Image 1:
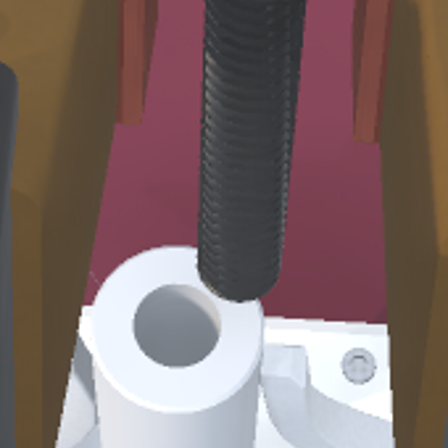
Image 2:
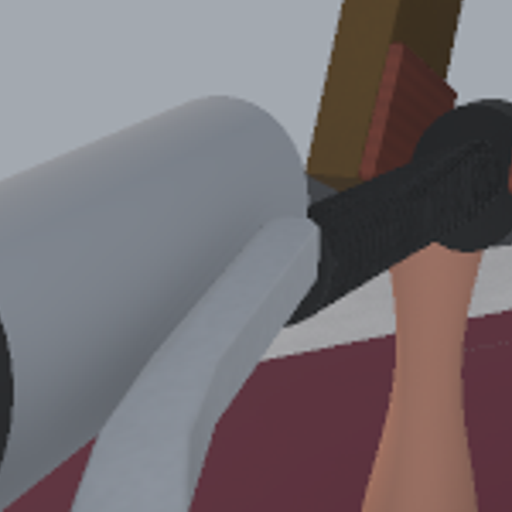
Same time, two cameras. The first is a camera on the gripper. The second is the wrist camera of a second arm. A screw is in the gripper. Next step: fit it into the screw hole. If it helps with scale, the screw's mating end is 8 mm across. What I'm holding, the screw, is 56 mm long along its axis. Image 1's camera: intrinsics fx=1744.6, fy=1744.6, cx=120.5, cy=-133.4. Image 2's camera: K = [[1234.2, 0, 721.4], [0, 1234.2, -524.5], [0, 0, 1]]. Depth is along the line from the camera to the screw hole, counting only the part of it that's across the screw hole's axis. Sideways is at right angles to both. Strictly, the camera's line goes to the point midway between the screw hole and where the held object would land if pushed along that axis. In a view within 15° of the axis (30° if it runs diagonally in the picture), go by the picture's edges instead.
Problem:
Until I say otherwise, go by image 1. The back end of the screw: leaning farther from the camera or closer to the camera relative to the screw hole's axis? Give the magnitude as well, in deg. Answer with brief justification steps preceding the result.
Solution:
Tip at [238, 267]
30 mm back along its center line: [251, 71]
If it were straight, that would be at [248, 107]
The difference has a component of 36.8 px farther from the camera
At about 10.82 px/mm, that's 36.8 / 10.82 = 3.4 mm
Its back end leans asin(3.4 / 30) = 7° that way, so its tip points closer to the camera
Final answer: farther, 7 deg
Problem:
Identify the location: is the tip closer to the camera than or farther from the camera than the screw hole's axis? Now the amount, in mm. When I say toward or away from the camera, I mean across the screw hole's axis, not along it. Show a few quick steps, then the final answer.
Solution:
Image 1: tip at [238, 267], screw hole at [177, 325]
Image 2: tip at [283, 272], screw hole at [213, 206]
Let g be the gap along the axis, d the offset away from image 1's camera, and s the offset to the right in image 1
s ≈ 5.6 mm
In image 1 it looks 5.2 mm out along the axis: 0.39 g + 0.92 d - 0.04 s = 5.2
In image 2 it looks 3.0 mm out along the axis: 0.52 g - 0.48 d + 0.71 s = 3.0
Solving: g = 2.6 mm, d = 4.8 mm
Final answer: farther, 4.8 mm
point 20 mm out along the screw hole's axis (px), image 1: [176, 230]
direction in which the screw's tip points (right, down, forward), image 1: [0.02, 0.69, 0.72]
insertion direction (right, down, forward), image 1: [0.03, 0.61, 0.79]
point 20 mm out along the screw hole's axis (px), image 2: [322, 141]
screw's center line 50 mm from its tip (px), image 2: [475, 174]
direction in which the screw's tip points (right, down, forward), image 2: [-0.13, -0.36, -0.92]
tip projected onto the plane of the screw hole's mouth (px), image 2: [267, 284]
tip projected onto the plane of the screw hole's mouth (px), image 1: [238, 279]
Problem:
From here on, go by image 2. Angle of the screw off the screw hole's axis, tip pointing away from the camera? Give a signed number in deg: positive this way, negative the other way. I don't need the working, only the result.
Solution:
-4
